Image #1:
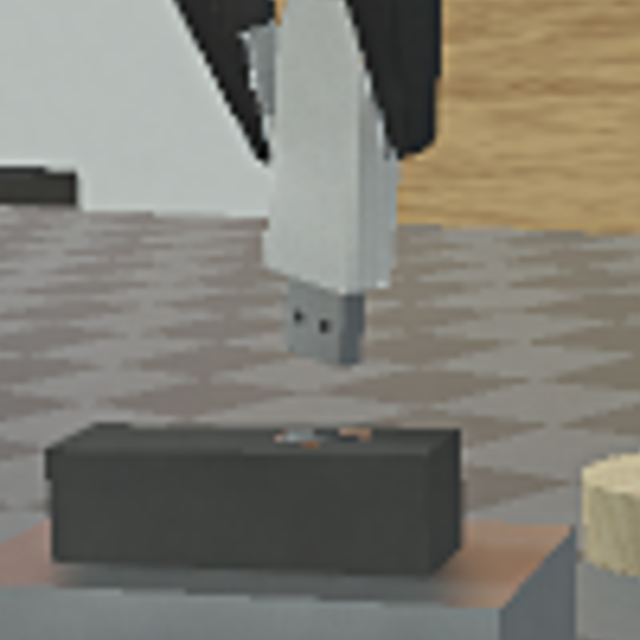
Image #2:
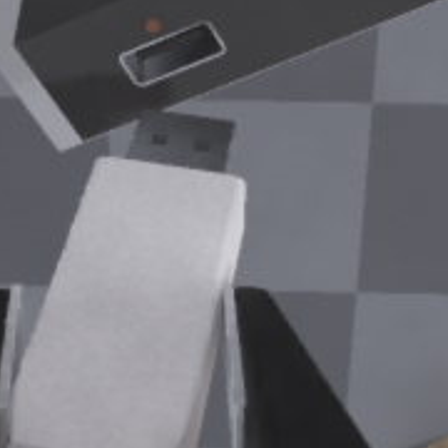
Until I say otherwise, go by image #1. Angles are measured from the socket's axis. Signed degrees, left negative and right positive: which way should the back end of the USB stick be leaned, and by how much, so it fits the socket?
-6°
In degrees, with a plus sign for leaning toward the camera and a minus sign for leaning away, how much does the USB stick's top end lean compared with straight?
+8°
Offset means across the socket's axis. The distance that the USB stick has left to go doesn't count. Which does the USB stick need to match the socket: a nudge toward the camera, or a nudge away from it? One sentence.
It needs a nudge toward the camera.
